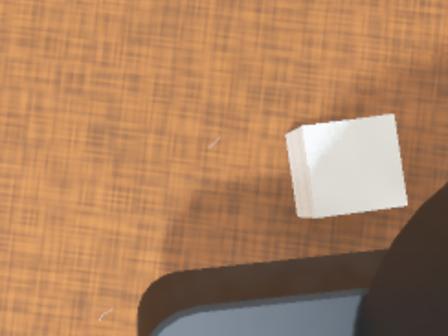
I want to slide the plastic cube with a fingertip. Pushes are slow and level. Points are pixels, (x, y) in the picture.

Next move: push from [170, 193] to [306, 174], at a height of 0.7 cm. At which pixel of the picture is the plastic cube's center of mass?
[343, 167]

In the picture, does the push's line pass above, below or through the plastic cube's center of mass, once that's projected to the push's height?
Through it

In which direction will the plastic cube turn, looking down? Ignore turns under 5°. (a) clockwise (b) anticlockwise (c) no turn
c
